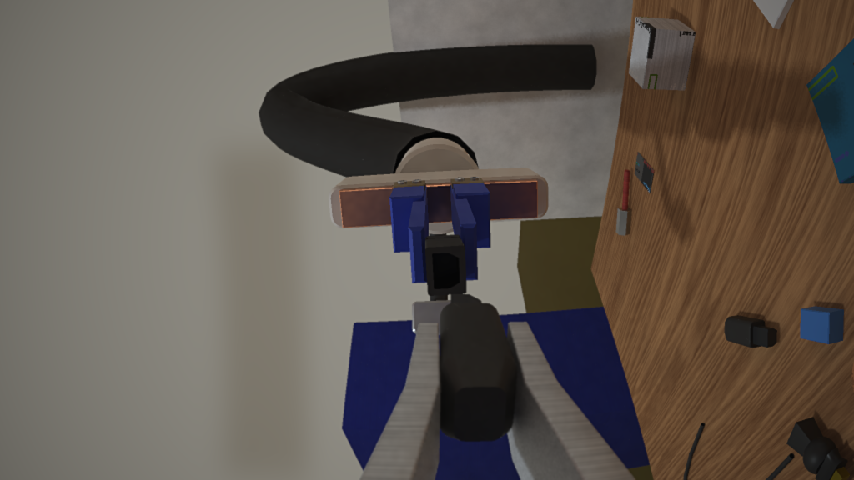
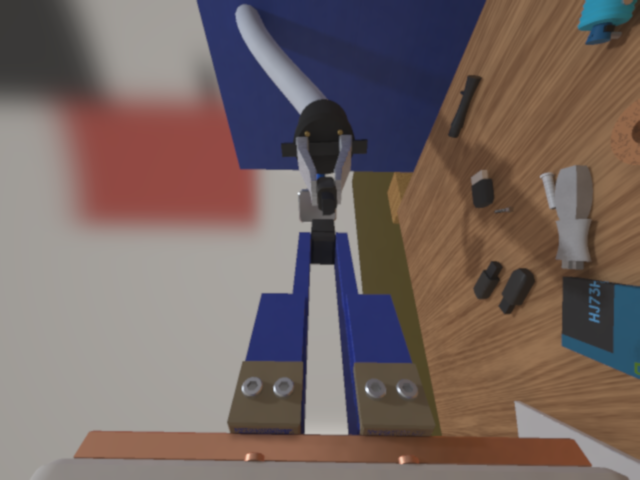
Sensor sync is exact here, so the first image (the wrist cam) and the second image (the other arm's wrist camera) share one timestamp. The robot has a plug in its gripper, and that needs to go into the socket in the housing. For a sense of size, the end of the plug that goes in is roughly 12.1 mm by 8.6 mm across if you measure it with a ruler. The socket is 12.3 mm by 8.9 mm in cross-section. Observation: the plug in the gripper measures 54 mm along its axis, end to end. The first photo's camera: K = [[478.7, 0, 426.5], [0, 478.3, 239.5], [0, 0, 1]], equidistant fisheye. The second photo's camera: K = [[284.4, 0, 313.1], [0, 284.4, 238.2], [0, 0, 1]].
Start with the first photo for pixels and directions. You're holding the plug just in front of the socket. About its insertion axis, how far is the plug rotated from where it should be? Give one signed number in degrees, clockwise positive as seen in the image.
+3°

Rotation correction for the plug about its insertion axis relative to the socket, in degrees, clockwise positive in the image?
-3

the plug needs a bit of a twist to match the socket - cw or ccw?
ccw

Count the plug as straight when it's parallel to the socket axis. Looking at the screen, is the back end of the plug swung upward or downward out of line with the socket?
downward

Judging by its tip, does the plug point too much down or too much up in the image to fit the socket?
up

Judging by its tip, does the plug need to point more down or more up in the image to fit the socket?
down

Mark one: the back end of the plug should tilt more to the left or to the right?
right

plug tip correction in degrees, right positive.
-2

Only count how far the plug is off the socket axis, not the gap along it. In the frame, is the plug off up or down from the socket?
down

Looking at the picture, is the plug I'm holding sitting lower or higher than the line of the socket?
lower

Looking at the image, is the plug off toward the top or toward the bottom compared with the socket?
It's off toward the bottom of the image.

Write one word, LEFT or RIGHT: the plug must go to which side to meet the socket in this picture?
LEFT
